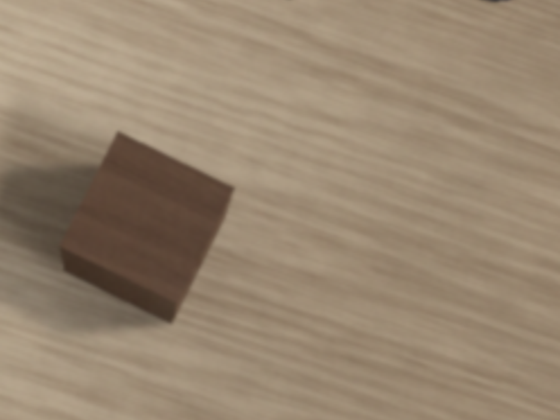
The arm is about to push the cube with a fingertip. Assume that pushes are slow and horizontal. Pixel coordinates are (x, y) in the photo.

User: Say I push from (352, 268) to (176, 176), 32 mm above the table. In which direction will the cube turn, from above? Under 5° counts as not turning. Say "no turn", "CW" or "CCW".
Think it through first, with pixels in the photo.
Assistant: In the photo, it goes mostly left.
The center of mass is at (145, 231). Projected to the push's height, it's at (146, 222).
The push's line passes above the center of mass.
Pushing left, above the center of mass, turns it counterclockwise.
Answer: CCW
